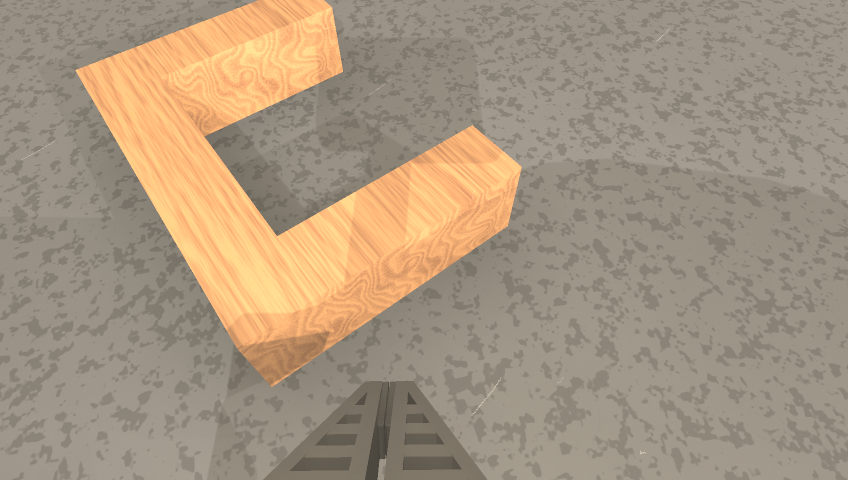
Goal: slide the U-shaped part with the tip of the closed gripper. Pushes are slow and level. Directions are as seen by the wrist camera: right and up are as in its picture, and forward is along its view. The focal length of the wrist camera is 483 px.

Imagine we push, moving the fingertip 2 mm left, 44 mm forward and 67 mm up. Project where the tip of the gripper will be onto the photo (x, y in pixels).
(394, 175)

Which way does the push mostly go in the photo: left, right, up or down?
up

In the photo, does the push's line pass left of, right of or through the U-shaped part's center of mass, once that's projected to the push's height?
Right of it

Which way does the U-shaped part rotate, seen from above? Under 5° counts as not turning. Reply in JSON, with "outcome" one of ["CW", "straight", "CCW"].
{"outcome": "CCW"}
